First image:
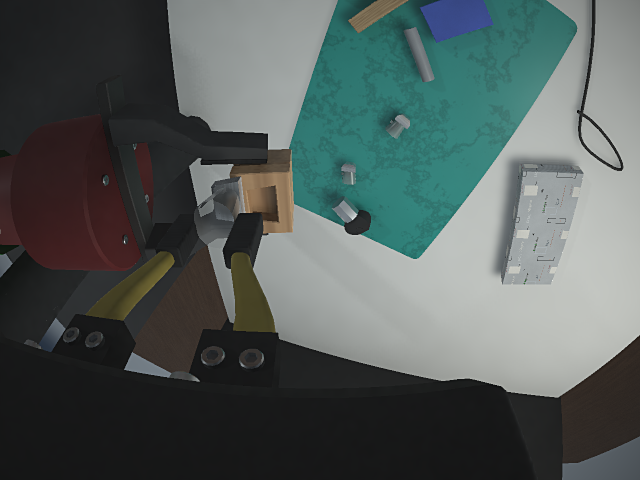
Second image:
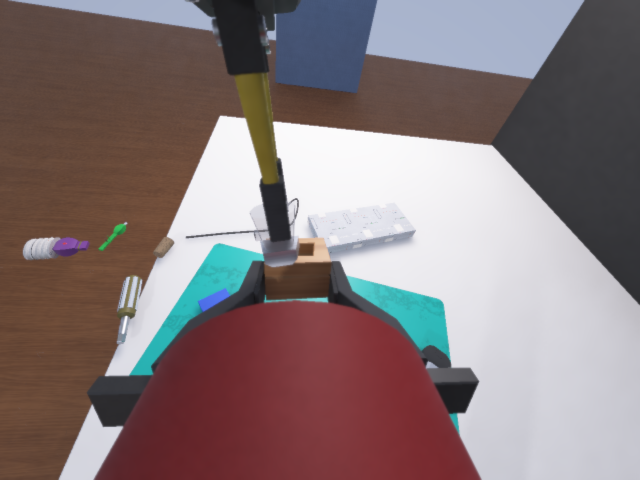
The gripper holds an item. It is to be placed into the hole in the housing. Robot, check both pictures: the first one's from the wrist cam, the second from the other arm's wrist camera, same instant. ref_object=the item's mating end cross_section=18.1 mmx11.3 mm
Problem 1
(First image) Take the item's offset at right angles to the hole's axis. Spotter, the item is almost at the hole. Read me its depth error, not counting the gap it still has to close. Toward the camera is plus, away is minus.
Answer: +3.3 mm
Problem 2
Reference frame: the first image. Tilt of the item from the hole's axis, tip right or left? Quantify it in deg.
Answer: 5 degrees right
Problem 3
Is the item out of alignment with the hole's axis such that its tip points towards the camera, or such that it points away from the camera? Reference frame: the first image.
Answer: away
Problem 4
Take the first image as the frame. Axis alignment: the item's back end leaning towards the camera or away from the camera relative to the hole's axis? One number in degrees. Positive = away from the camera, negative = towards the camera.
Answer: -7
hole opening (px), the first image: (262, 205)
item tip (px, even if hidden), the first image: (232, 193)
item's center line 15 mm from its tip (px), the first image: (223, 209)
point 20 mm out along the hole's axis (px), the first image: (257, 235)
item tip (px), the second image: (282, 261)
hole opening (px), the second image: (296, 249)
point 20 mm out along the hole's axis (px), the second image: (297, 213)
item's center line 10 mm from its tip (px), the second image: (279, 243)
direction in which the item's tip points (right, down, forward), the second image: [0.07, 0.84, 0.54]
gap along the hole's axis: 0.09 cm
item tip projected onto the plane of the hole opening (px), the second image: (282, 262)
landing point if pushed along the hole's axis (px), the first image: (232, 191)
